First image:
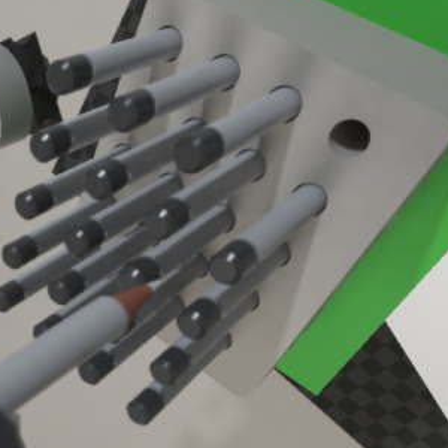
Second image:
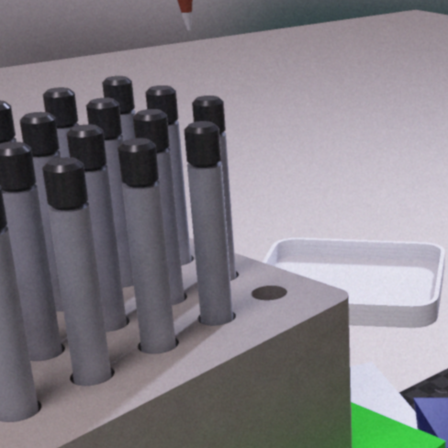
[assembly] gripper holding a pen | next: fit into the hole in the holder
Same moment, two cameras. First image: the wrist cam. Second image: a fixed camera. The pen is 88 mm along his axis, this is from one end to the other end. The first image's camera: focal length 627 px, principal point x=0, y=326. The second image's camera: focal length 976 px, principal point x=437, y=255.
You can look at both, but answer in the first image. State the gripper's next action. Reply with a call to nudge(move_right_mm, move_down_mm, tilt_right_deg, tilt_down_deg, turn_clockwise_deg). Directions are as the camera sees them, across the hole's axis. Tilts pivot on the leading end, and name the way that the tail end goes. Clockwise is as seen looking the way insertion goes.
nudge(8.4, -12.1, 3, -1, 0)
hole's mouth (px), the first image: x=349, y=138
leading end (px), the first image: x=159, y=282
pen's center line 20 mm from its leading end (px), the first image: x=91, y=328
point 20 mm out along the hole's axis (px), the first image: x=316, y=163
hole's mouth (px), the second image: x=269, y=292
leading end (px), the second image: x=188, y=30
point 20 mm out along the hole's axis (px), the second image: x=264, y=216
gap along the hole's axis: 64.7 mm
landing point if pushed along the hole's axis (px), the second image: x=211, y=306
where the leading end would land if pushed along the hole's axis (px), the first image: x=297, y=179
